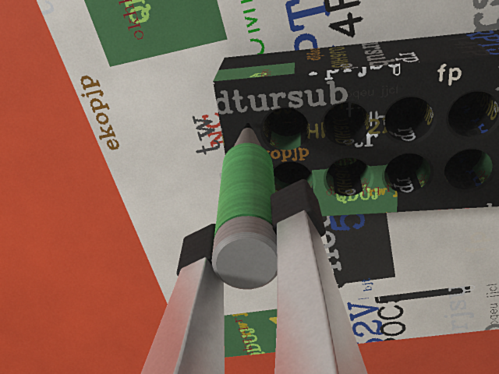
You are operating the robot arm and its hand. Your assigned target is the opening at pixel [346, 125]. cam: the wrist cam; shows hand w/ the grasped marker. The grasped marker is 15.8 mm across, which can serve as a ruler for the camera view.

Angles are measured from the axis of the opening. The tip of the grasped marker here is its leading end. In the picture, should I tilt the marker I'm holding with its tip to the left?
No
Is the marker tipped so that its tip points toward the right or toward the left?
Its tip points toward the left.
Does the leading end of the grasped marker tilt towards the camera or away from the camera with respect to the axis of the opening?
Away
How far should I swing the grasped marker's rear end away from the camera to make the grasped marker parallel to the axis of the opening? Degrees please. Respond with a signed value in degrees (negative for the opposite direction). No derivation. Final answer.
3
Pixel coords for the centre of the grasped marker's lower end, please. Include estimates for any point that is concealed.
[247, 125]
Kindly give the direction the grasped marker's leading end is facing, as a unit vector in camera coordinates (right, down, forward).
[0.00, -0.46, 0.89]
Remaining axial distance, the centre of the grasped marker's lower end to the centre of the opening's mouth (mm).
1.9 mm
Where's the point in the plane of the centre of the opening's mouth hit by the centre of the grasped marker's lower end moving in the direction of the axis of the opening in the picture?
[248, 123]
